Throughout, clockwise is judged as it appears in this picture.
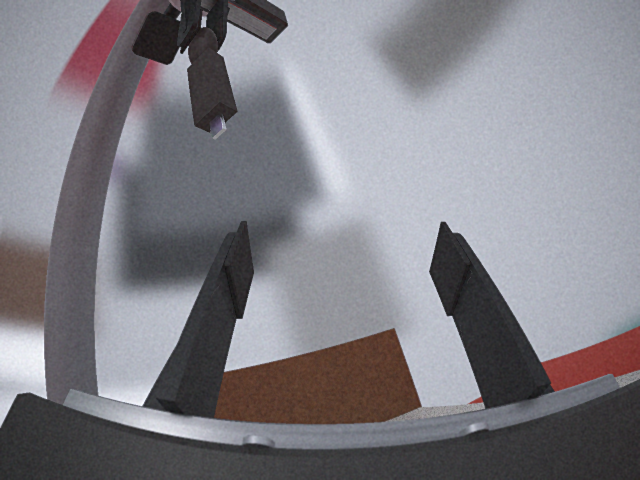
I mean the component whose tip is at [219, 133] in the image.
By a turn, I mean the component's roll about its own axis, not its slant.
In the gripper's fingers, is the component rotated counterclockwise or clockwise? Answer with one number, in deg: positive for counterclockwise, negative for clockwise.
-11

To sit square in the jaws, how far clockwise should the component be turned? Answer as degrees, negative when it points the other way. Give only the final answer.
-11
